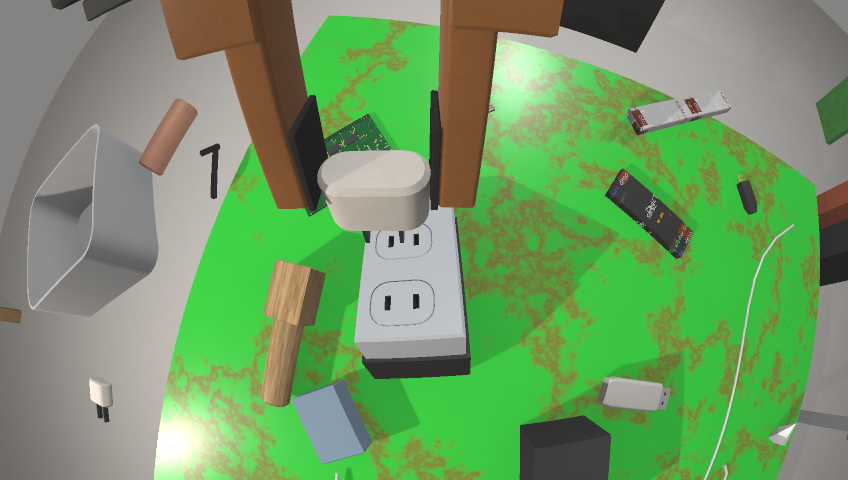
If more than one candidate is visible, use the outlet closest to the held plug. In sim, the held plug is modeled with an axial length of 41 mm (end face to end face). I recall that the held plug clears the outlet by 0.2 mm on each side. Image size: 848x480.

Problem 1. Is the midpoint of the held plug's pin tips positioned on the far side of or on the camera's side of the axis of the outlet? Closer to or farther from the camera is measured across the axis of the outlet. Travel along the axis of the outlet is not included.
Far side

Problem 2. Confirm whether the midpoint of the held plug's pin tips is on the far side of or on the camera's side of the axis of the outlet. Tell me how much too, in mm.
Far side, 7 mm

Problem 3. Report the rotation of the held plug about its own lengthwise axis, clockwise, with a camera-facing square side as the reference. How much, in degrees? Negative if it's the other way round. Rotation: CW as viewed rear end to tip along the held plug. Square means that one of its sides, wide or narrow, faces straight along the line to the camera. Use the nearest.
13

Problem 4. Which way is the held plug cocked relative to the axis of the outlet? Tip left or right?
Left

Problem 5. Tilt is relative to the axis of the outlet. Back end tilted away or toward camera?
toward

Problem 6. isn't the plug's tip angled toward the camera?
no
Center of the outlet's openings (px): (401, 302)
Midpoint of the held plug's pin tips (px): (385, 235)
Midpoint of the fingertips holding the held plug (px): (375, 186)
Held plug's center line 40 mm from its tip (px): (372, 170)
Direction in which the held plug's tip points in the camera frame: [0.00, 0.45, 0.89]
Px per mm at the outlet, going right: 2.3
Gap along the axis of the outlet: 36 mm
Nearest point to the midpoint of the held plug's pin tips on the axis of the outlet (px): (385, 251)
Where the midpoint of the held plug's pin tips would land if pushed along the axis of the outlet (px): (401, 287)
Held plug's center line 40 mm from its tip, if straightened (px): (359, 146)
